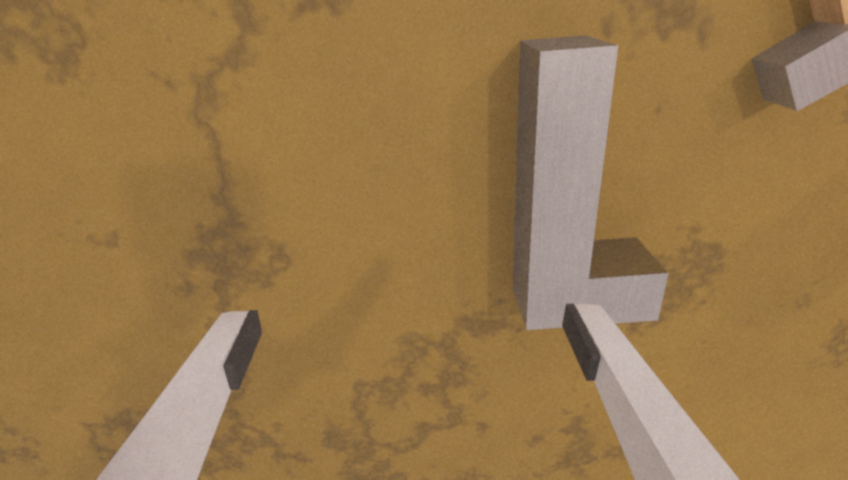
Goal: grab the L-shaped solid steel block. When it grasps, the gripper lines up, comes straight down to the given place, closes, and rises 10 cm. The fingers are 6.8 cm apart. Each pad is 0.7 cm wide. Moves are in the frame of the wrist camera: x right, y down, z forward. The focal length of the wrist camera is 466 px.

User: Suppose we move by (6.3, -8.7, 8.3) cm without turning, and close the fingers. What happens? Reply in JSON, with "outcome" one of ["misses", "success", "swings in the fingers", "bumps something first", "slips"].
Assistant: {"outcome": "swings in the fingers"}

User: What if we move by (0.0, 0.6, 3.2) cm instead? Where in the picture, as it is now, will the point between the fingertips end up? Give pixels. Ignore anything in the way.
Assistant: (415, 319)

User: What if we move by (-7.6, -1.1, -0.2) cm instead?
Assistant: (69, 270)

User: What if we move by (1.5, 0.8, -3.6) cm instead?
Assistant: (506, 411)
